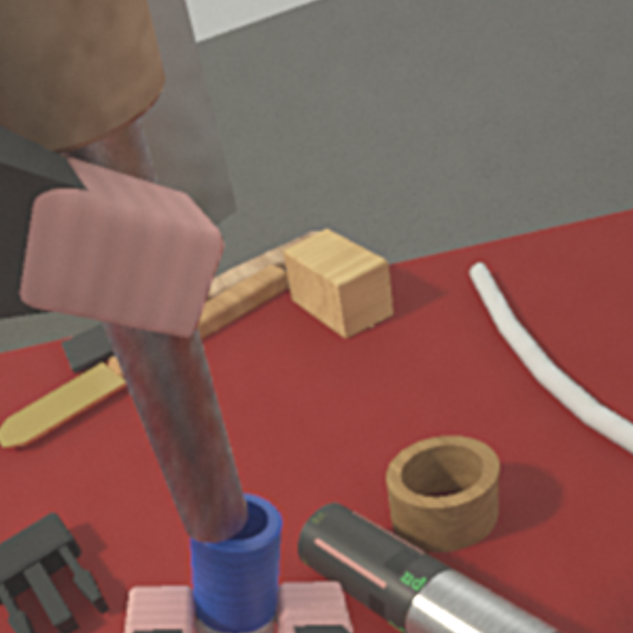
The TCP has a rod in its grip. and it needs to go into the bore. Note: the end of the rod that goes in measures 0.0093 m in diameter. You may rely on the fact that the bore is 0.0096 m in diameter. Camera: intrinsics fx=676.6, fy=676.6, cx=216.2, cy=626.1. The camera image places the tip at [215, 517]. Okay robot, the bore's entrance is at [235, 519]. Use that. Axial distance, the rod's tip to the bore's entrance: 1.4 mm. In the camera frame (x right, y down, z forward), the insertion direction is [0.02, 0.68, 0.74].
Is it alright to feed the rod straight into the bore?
Not yet. Tilt the rod's tail end 11.7° right and 9.8° farther from the camera, pivoting on its tip. Move the rod 2.9 mm right and 1.2 mm farther from the camera. Then guide it straight in.
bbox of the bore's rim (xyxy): [202, 498, 269, 540]
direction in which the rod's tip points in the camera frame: [0.22, 0.53, 0.82]
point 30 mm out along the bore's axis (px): [236, 304]
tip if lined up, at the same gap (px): [235, 511]
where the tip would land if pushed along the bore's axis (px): [215, 524]
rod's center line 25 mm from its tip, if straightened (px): [211, 342]
